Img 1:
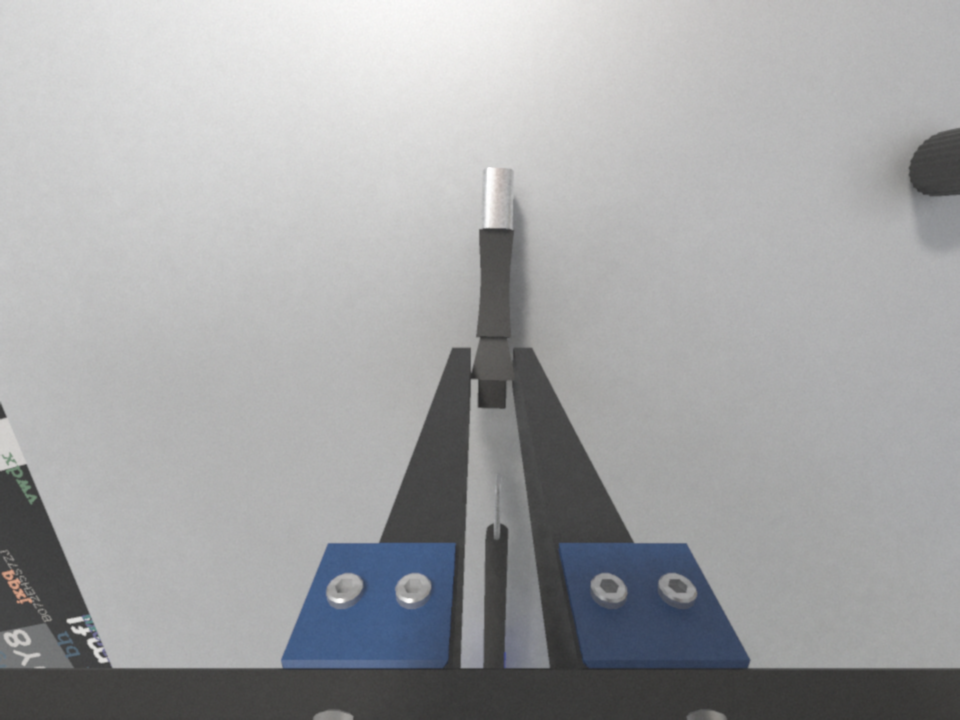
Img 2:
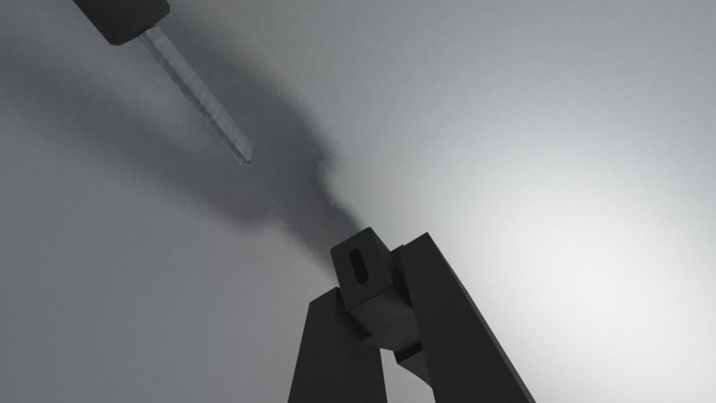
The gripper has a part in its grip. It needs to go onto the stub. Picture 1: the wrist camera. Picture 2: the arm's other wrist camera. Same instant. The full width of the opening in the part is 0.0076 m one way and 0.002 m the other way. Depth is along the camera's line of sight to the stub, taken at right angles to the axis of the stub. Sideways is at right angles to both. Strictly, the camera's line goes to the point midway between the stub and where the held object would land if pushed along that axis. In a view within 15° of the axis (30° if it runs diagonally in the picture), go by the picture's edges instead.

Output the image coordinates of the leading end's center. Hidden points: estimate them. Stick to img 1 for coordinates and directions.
(491, 405)

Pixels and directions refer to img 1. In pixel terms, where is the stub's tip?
(498, 478)

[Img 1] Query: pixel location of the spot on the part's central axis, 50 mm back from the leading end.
(495, 241)

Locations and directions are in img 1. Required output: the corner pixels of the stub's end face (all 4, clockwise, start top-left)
(497, 473), (500, 473), (499, 483), (496, 483)

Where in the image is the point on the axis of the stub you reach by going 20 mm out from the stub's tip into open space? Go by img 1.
(499, 420)

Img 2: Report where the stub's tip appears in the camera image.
(248, 156)

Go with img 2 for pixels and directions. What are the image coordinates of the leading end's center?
(358, 265)

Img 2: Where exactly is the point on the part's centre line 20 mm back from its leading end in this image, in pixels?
(409, 322)

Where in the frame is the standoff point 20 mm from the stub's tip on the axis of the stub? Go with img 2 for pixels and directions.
(328, 255)

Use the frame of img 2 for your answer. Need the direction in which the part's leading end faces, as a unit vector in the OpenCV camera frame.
[-0.48, -0.60, -0.64]

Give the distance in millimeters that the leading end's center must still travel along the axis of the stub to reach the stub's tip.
24.6 mm

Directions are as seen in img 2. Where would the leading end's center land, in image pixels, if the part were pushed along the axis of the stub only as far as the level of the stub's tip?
(264, 145)

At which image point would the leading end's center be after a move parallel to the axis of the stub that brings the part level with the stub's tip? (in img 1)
(489, 477)

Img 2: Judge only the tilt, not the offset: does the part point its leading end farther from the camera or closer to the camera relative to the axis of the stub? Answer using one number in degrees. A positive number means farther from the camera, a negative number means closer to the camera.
-15

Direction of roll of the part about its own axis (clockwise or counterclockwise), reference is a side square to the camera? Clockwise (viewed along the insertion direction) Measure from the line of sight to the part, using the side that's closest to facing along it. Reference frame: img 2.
counterclockwise

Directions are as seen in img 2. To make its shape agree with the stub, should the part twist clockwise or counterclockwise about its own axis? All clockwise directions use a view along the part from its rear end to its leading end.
clockwise

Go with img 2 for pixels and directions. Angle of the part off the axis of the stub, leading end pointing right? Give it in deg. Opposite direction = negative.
-3

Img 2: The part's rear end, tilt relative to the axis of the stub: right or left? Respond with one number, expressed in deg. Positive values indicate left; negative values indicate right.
-3

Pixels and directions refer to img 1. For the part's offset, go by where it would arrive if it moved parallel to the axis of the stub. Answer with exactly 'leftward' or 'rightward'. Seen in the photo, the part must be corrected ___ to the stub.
rightward

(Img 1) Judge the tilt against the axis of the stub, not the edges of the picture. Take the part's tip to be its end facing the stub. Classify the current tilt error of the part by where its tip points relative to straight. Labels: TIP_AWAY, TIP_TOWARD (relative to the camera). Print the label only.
TIP_TOWARD

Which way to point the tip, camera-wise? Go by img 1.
Away from the camera.
